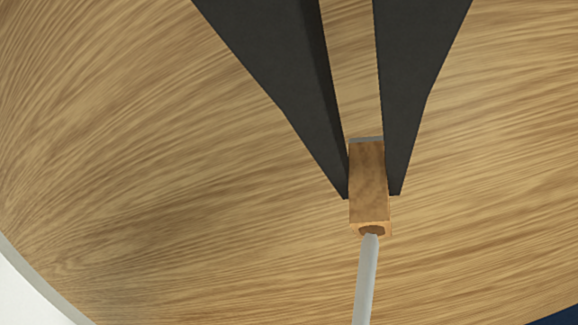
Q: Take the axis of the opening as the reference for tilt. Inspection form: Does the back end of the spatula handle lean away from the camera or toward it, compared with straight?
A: The back end leans 17° away from the camera.
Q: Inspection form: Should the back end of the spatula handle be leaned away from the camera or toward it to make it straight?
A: The back end should be leaned 17° toward the camera.
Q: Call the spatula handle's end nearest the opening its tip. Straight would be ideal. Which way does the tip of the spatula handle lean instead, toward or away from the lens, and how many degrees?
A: Toward the lens, 17°
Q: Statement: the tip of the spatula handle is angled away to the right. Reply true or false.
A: true
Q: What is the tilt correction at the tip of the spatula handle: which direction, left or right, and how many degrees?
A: Left, 10°
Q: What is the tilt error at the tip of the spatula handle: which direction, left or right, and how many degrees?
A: Right, 10°
